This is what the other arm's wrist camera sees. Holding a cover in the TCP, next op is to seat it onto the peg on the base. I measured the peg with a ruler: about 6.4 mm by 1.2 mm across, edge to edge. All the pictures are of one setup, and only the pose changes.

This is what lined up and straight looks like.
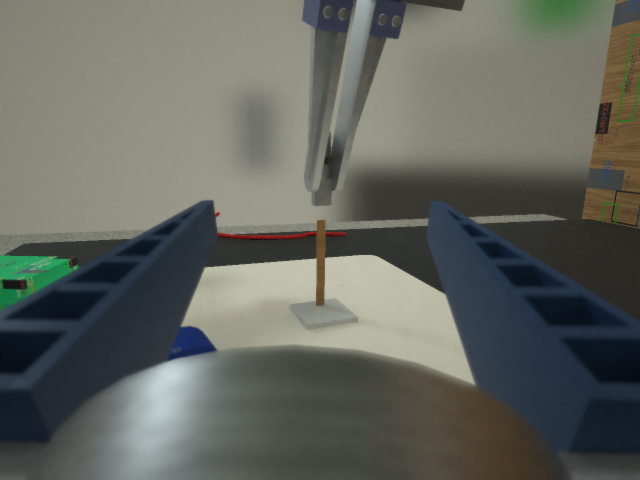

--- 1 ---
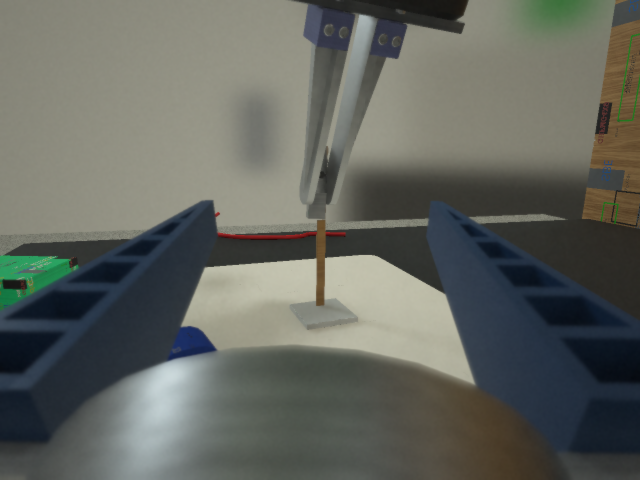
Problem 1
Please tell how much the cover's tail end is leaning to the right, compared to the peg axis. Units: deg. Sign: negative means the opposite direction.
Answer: 2

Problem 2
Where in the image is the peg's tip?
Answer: (321, 219)

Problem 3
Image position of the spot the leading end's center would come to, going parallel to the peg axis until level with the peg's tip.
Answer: (315, 220)

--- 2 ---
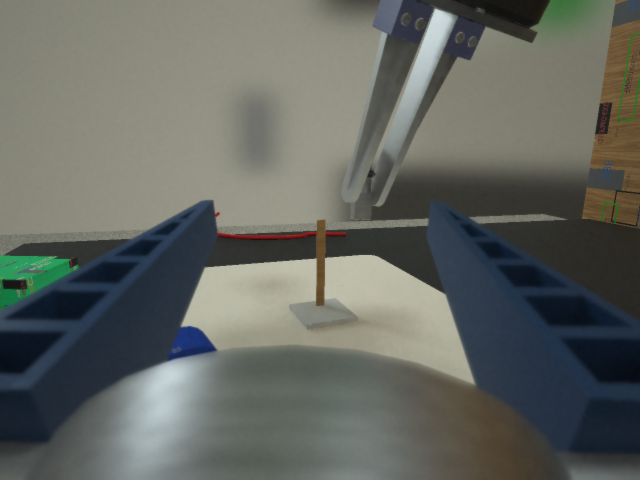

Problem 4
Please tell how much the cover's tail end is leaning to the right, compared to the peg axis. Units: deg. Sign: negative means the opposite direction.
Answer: 1

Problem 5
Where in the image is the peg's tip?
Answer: (321, 219)

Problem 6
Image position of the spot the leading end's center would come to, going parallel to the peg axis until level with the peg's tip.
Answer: (360, 223)

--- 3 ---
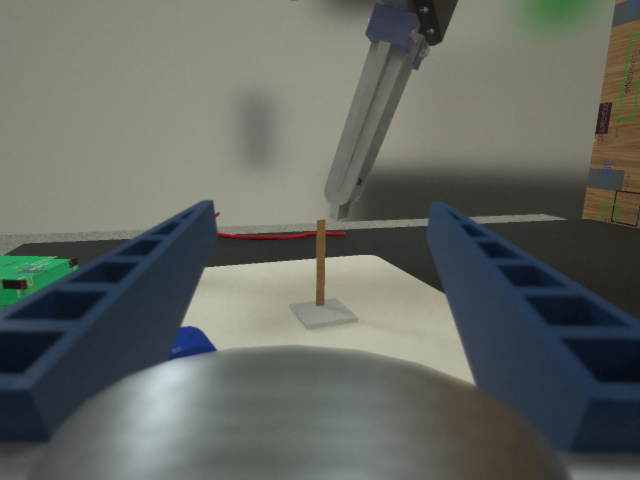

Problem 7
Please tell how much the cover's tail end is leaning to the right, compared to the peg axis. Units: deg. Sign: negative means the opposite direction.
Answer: 7

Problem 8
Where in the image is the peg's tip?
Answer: (321, 219)

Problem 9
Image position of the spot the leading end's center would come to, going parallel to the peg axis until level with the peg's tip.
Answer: (338, 219)

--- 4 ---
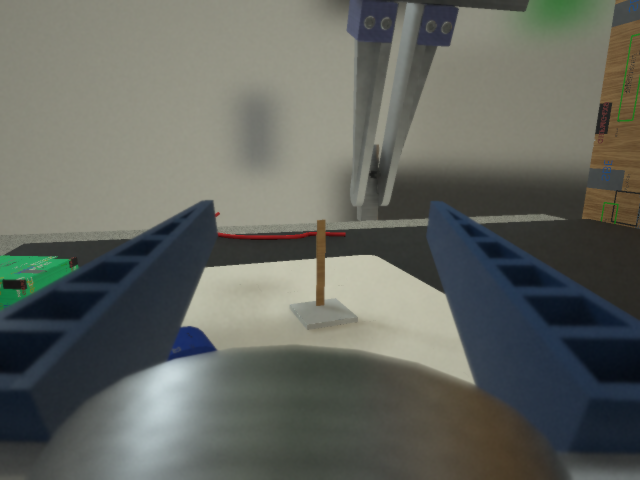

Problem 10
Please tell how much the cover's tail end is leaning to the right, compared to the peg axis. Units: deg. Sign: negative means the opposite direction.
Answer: 0

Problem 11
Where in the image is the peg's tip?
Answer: (321, 219)

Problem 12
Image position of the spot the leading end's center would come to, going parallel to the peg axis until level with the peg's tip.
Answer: (367, 223)

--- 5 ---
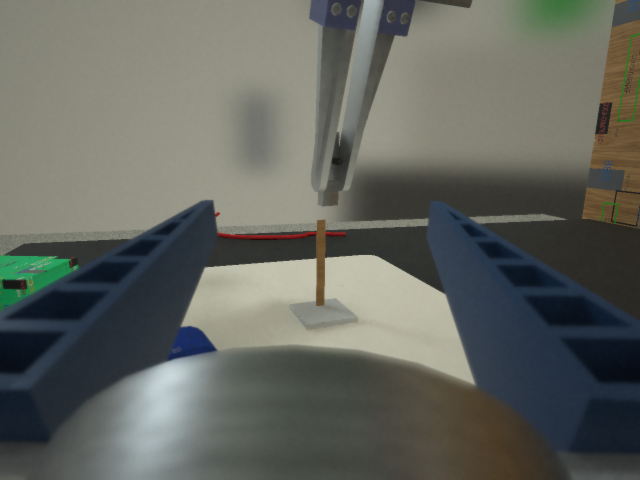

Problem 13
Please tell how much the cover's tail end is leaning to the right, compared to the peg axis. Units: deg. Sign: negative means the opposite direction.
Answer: 2

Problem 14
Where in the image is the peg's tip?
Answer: (321, 219)

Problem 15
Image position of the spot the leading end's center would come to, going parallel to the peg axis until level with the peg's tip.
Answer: (327, 220)

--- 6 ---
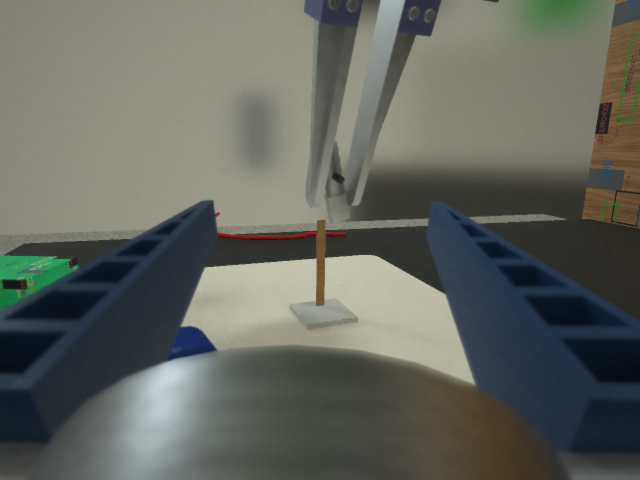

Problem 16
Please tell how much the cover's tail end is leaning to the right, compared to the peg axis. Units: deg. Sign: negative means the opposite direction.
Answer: -10

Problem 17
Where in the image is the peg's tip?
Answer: (321, 219)

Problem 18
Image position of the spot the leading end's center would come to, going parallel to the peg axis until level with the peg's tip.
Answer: (339, 228)

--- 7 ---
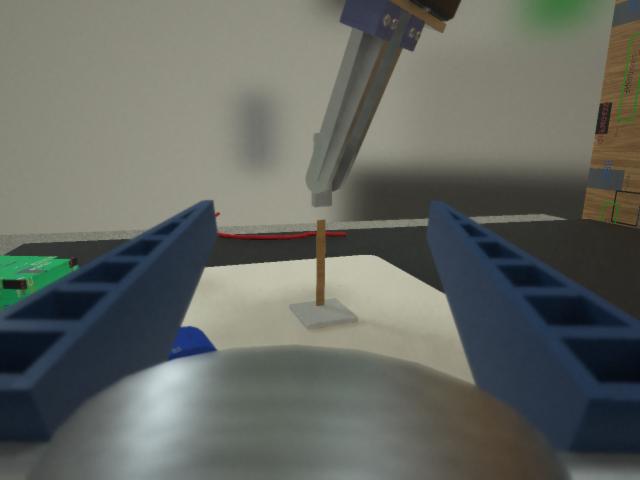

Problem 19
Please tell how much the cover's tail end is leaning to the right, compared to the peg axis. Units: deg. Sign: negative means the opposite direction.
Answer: 0

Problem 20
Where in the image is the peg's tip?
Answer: (321, 219)

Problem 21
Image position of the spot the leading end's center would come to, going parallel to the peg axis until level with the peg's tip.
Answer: (321, 219)
